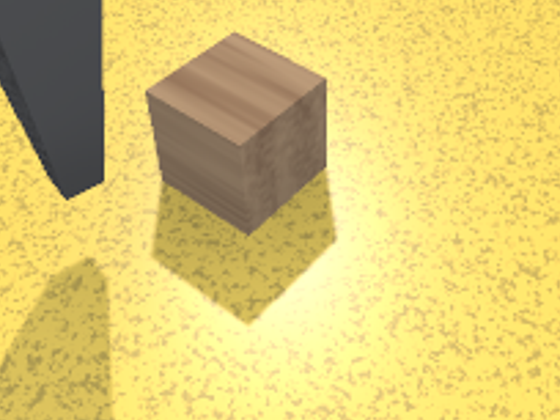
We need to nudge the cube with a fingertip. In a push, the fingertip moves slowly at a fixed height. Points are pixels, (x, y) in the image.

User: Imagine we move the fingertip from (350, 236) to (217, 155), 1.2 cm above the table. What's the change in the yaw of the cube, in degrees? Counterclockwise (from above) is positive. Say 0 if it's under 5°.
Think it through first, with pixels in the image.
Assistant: In the image, it goes mostly left.
The center of mass is at (241, 130). Projected to the push's height, it's at (241, 136).
The push's line passes below the center of mass.
Pushing left, below the center of mass, turns it clockwise.
Answer: -30
